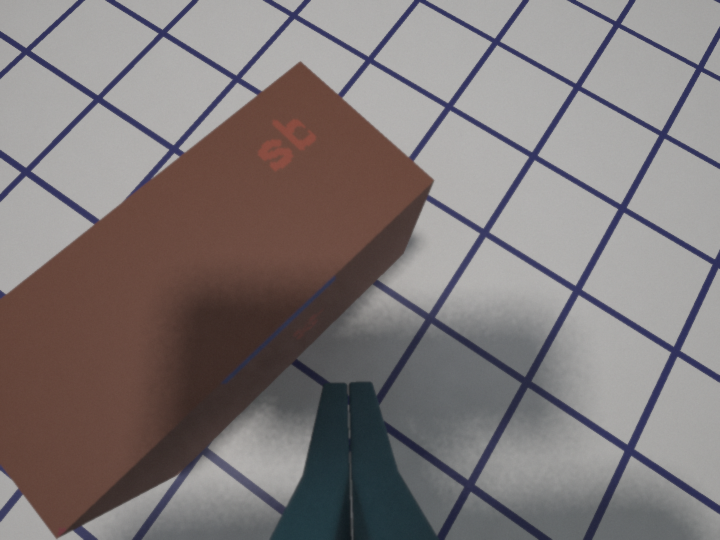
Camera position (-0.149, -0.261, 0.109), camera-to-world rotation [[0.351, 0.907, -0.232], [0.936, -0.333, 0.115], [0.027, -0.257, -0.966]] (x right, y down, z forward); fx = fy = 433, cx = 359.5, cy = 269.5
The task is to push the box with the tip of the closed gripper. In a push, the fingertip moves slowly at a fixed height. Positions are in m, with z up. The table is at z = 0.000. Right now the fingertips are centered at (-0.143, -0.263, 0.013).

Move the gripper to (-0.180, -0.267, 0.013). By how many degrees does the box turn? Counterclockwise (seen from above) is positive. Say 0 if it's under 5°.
33

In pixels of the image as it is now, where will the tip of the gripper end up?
(275, 268)

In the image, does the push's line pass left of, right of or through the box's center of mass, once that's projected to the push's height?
Right of it

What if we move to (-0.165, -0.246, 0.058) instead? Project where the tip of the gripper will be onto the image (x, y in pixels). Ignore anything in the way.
(417, 223)
